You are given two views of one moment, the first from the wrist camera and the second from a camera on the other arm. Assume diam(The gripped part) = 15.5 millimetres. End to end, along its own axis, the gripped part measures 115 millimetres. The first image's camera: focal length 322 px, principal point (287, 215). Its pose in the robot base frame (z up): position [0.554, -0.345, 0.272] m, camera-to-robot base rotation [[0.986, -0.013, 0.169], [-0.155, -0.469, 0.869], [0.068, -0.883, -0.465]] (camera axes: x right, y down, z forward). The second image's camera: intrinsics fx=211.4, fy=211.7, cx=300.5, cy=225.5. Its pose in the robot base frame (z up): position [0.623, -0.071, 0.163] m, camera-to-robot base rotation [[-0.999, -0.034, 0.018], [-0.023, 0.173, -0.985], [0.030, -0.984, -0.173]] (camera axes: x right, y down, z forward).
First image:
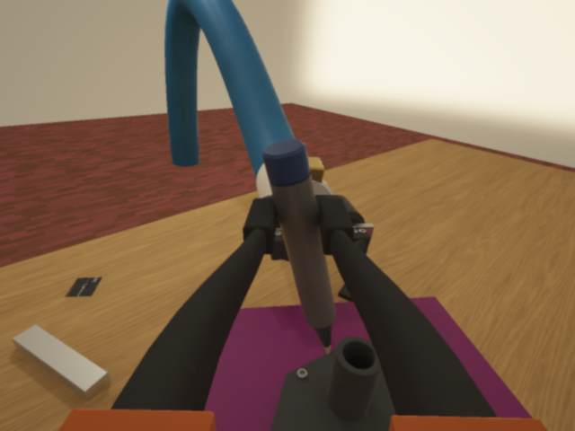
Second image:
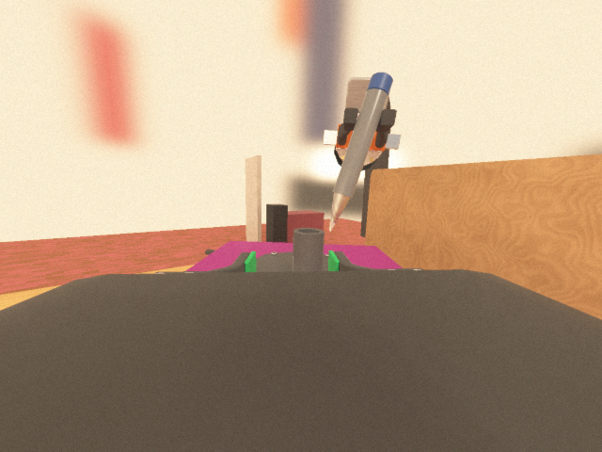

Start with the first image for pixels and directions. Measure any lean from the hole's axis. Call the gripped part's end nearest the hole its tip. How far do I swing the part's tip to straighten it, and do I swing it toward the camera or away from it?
8.7°, toward the camera
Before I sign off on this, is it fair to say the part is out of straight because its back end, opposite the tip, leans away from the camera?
No
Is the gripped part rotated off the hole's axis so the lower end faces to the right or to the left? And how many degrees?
right, 13.4°
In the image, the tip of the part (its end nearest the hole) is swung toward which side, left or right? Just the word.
right
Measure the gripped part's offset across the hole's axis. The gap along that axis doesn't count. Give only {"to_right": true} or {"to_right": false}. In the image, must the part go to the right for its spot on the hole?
{"to_right": true}
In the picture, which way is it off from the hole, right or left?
left
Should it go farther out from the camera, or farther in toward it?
Farther out from the camera, 6 mm.
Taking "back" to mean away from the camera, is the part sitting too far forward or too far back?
too far forward
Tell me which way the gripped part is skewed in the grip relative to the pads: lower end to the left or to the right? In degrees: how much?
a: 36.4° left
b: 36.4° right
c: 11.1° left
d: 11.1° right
d
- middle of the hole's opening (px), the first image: (359, 354)
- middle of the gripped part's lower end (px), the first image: (328, 352)
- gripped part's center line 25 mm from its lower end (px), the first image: (321, 320)
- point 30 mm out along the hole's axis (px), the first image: (369, 312)
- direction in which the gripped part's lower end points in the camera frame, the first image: [0.20, 0.83, 0.51]
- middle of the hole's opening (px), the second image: (308, 230)
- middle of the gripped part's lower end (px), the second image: (329, 230)
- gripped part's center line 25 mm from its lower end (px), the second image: (340, 200)
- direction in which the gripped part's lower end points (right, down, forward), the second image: [-0.30, 0.94, 0.15]
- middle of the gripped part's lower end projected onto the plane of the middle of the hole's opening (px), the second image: (329, 231)
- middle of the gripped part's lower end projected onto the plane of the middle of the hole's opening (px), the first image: (328, 353)
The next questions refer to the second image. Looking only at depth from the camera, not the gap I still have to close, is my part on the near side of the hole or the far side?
It's on the near side.
